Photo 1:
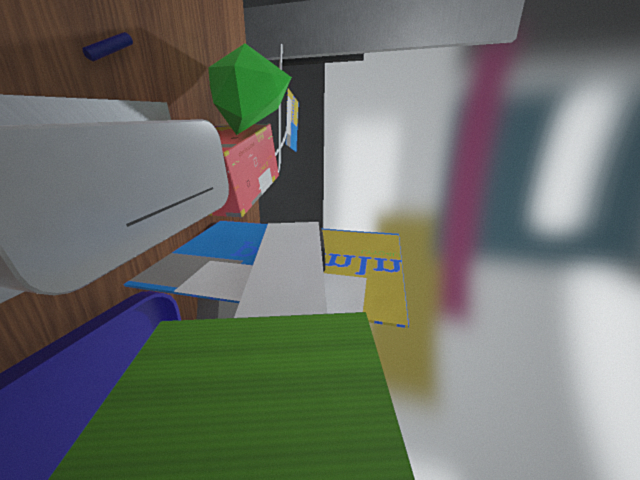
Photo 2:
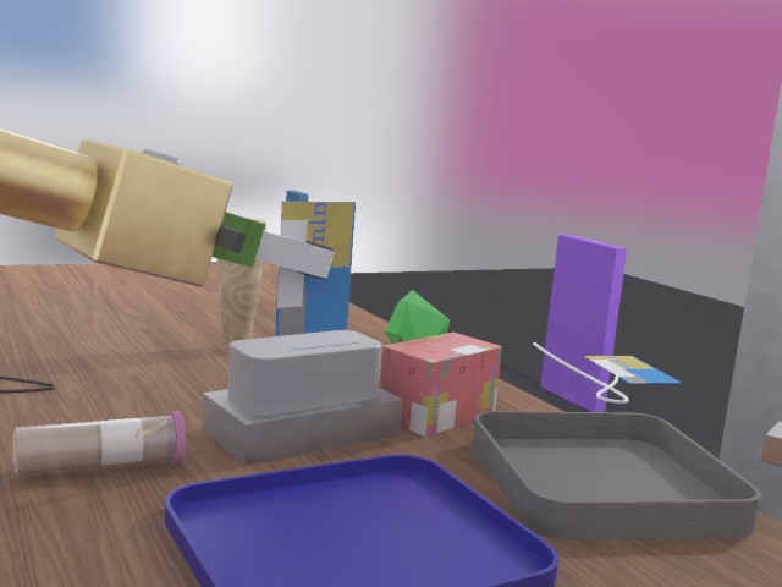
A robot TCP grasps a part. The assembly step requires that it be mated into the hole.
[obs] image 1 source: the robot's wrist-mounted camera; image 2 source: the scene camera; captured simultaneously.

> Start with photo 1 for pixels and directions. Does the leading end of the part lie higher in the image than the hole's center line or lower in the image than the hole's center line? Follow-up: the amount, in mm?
Lower, 18.6 mm
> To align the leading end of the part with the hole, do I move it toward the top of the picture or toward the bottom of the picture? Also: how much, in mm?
Up, 18.6 mm
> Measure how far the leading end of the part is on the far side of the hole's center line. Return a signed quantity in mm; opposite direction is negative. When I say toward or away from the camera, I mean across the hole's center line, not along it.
-12.0
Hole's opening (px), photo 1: (178, 202)
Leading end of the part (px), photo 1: (183, 246)
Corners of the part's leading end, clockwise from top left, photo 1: (127, 281), (218, 221), (219, 223), (128, 283)
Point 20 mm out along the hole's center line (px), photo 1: (216, 205)
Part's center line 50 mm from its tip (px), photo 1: (300, 257)
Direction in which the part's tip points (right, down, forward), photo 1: [-0.97, -0.08, 0.21]
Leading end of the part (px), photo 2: (312, 332)
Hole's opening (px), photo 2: (326, 346)
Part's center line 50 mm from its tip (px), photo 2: (316, 257)
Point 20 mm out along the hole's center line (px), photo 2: (328, 317)
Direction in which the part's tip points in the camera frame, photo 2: [-0.08, 0.98, 0.21]
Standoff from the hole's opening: 14.1 mm
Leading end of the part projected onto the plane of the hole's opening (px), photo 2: (310, 353)
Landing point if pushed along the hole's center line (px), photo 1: (154, 243)
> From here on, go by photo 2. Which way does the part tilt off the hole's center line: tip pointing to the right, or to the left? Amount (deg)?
0°
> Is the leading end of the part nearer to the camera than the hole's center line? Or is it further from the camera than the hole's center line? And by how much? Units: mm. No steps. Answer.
Nearer, 19.8 mm
